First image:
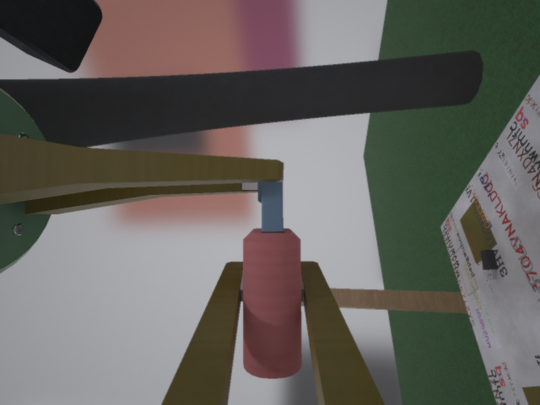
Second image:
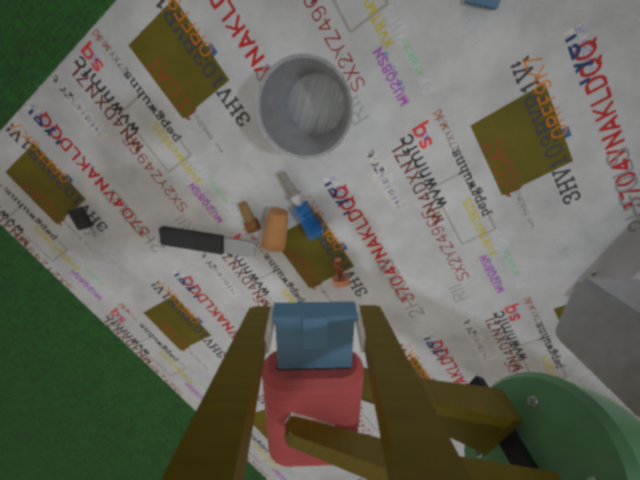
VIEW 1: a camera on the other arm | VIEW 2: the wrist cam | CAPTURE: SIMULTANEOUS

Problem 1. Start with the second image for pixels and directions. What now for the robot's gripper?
It's lined up and straight, so guide it straight in.
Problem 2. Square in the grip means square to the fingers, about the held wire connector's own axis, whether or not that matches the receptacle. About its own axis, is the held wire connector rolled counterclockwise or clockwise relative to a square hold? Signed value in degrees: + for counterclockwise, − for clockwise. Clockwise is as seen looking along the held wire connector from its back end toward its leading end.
1
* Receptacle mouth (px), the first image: [272, 230]
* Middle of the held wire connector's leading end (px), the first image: [272, 229]
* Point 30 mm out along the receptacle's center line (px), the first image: [272, 145]
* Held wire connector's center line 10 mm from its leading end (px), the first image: [272, 201]
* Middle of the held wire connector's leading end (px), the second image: [314, 361]
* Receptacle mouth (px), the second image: [313, 361]
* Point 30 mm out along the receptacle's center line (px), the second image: [314, 285]
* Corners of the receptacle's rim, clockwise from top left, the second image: [277, 353], [349, 352], [351, 368], [276, 370]
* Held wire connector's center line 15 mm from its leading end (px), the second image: [314, 325]
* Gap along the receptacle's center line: 0.2 mm
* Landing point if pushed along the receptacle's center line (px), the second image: [314, 361]
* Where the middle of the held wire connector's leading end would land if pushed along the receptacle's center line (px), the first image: [272, 230]
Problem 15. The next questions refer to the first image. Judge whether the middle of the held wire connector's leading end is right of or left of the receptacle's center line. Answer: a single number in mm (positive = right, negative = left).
-0.1
